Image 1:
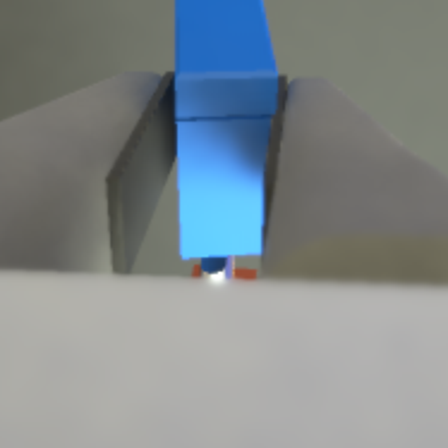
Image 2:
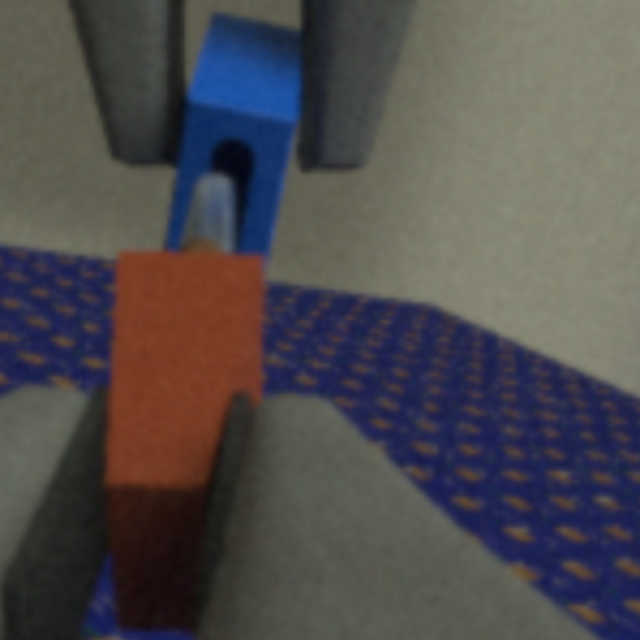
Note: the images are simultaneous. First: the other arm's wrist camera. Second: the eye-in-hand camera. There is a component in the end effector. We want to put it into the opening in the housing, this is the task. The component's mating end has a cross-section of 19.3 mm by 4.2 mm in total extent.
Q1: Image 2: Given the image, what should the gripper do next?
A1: Twist the component 9.9° clockwise, as seen from its tail end. Then slide it straight in.
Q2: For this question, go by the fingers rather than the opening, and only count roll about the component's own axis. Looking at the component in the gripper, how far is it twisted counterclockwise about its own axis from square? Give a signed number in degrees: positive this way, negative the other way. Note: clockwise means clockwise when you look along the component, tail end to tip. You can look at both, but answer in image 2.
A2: 0.0
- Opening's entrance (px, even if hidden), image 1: [219, 190]
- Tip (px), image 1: [218, 229]
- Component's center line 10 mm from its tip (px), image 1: [218, 268]
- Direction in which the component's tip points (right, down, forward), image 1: [0.07, -0.80, -0.59]
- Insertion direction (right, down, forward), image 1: [0.07, -0.80, -0.59]
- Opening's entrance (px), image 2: [221, 220]
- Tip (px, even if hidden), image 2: [215, 254]
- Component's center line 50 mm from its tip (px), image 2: [160, 550]
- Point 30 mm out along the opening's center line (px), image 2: [196, 355]
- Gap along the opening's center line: 9.0 mm
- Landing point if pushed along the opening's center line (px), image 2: [222, 219]
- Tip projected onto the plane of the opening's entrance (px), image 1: [219, 191]
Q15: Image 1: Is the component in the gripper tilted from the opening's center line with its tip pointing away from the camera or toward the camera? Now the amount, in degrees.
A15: 0.0°
